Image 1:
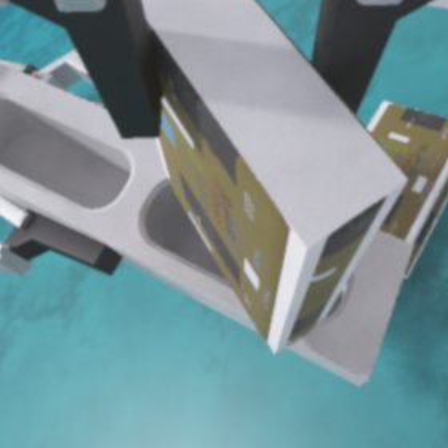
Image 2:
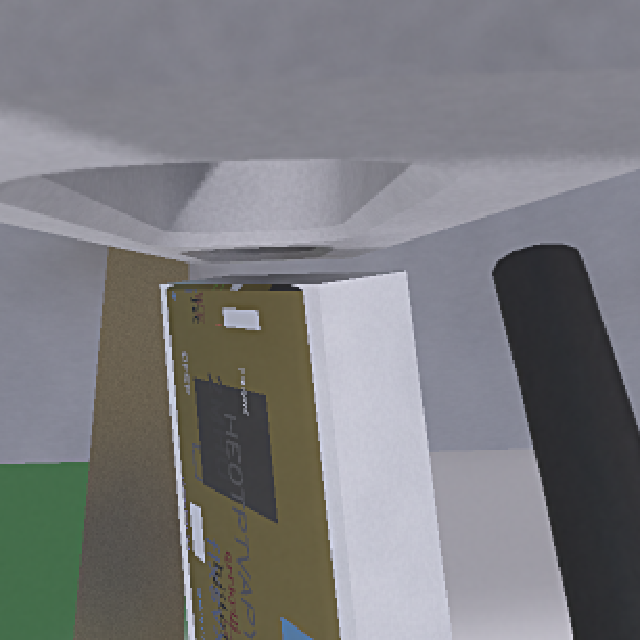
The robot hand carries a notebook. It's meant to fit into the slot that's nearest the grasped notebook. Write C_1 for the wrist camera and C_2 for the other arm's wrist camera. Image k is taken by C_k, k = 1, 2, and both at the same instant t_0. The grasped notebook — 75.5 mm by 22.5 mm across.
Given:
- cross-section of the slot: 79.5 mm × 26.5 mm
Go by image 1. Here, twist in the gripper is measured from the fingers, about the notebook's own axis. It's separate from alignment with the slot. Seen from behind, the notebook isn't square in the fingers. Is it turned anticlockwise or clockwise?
anticlockwise
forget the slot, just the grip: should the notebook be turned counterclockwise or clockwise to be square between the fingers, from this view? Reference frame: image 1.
clockwise
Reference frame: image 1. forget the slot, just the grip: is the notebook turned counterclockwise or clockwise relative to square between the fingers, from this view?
counterclockwise
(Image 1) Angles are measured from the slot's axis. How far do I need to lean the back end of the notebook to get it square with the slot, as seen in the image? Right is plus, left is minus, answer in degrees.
-5°
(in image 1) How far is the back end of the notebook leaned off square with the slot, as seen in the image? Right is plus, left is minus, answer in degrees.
5°
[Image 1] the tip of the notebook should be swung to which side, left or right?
right
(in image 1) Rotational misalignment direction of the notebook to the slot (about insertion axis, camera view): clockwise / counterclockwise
clockwise
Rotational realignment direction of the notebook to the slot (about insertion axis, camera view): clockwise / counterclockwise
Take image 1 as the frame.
counterclockwise
